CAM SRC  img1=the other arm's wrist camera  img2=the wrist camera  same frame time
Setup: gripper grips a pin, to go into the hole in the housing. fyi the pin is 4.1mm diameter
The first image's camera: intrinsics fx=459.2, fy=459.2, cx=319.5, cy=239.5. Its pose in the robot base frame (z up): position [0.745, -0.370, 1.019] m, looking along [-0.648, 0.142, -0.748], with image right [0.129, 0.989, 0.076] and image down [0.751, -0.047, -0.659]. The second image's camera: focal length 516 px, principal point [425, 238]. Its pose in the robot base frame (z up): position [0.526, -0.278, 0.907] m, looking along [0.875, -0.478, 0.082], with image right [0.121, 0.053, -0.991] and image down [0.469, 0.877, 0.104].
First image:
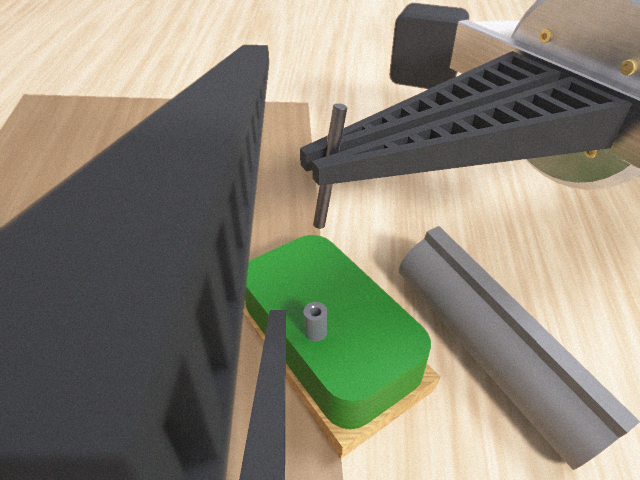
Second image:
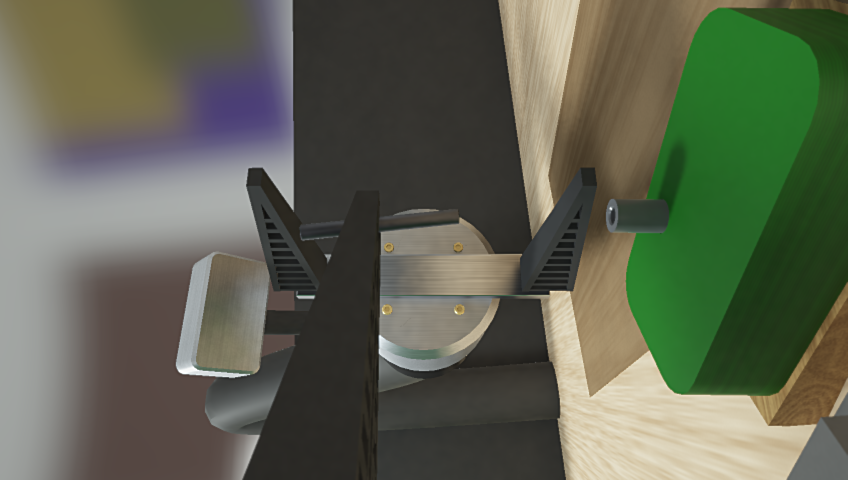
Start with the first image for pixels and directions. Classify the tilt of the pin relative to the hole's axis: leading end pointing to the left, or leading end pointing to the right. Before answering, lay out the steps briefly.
Leading end at [319, 225]
30 mm back along its center line: [333, 143]
If it were straight, that would be at [318, 145]
The difference has a component of 15.6 px to the right
At about 3.48 px/mm, that's 15.6 / 3.48 = 4.5 mm
Its back end leans asin(4.5 / 30) = 9° that way, so its leading end points to the left
Final answer: Left
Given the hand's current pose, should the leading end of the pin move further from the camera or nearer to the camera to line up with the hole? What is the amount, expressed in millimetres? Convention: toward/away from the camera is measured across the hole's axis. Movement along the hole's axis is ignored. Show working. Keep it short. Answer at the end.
The first image: leading end at [319, 225], hole at [315, 311]
The second image: leading end at [458, 216], hole at [611, 215]
Let g be the gap along the axis, d the offset away from the first image's camera, and s the offset to the right in the first image
s ≈ 1.7 mm
In the first image it looks 27.8 mm out along the axis: 0.63 g + 0.77 d - 0.01 s = 27.8
In the second image it looks 38.3 mm out along the axis: 0.94 g - 0.31 d - 0.14 s = 38.3
Solving: g = 41.7 mm, d = 2.0 mm
Final answer: Nearer, 2.0 mm
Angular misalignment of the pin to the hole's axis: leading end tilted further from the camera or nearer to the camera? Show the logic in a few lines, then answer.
Leading end at [319, 225]
30 mm back along its center line: [333, 143]
If it were straight, that would be at [318, 145]
The difference has a component of 2.9 px further from the camera
At about 1.79 px/mm, that's 2.9 / 1.79 = 1.6 mm
Its back end leans asin(1.6 / 30) = 3° that way, so its leading end points nearer to the camera
Final answer: Nearer
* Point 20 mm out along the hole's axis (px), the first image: [314, 275]
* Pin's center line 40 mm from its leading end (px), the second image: [305, 232]
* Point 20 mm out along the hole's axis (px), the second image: [537, 214]
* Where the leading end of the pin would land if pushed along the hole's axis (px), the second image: [615, 218]
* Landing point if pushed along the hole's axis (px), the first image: [319, 307]
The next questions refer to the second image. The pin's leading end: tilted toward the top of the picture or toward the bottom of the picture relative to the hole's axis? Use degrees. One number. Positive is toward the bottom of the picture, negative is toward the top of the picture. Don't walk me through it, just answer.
-7
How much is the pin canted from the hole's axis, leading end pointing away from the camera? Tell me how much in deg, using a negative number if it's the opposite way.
6
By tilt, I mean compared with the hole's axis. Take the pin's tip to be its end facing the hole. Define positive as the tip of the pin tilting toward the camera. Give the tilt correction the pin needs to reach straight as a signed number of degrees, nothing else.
6
